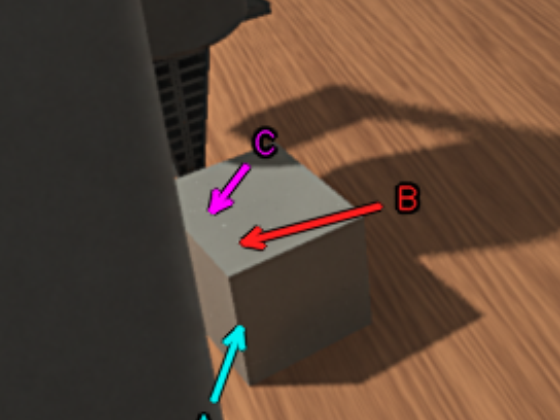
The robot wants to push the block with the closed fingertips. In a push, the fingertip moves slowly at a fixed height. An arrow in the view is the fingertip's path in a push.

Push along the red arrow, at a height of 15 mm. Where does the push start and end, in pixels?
From (378, 206) to (244, 242)

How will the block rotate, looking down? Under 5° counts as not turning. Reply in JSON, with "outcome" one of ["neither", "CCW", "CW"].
{"outcome": "CCW"}
